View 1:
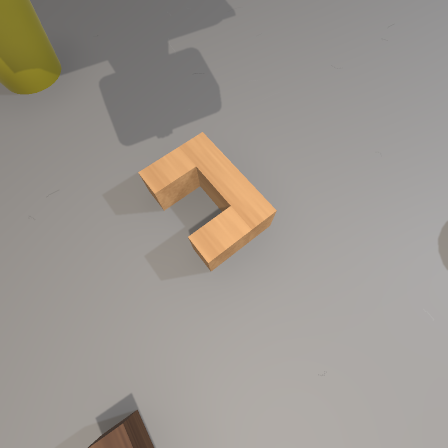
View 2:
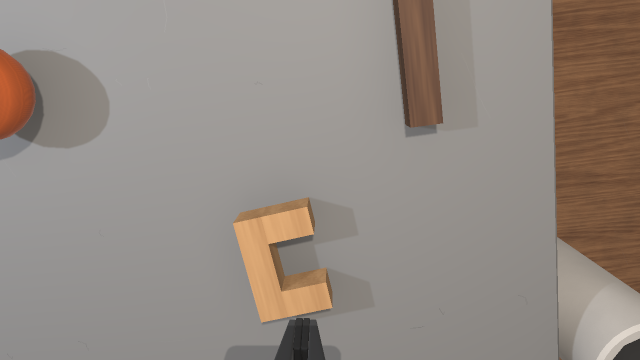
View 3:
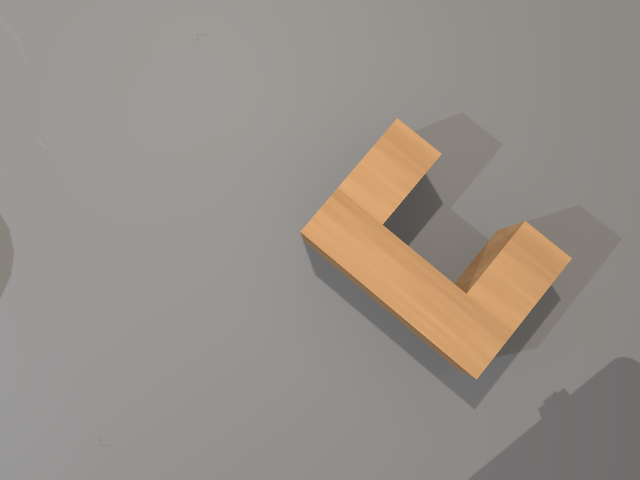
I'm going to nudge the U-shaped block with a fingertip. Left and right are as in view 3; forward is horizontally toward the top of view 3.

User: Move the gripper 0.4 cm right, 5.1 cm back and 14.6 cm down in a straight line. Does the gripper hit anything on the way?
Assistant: No.
